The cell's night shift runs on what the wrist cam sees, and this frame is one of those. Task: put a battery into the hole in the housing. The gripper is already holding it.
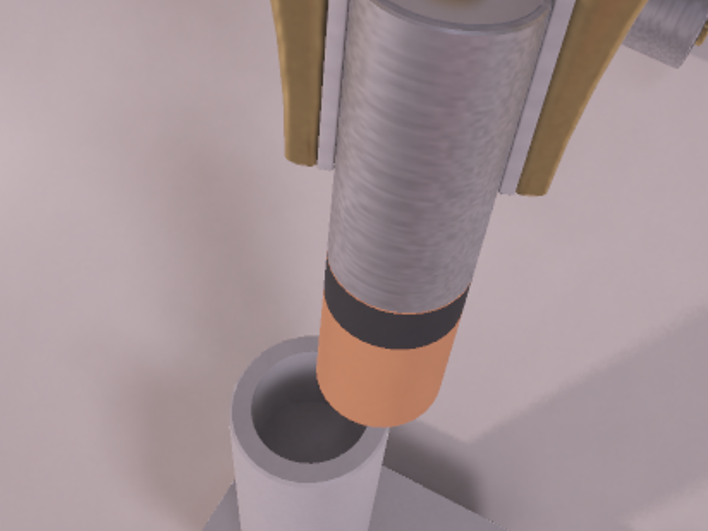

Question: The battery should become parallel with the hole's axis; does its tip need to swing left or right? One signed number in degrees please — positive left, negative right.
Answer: -1
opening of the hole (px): (311, 404)
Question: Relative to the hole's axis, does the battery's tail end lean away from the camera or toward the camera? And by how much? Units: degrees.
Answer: away, 3 degrees
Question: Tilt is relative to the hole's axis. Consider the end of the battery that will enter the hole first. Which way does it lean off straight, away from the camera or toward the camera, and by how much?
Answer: Toward the camera, 3°
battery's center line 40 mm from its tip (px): (432, 88)
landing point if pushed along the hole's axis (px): (370, 420)
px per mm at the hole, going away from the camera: 7.5
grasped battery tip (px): (379, 370)
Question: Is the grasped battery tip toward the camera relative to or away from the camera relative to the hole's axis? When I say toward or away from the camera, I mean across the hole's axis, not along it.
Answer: toward
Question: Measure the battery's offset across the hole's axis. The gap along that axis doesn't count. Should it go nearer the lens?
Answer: No
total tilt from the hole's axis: 3 degrees
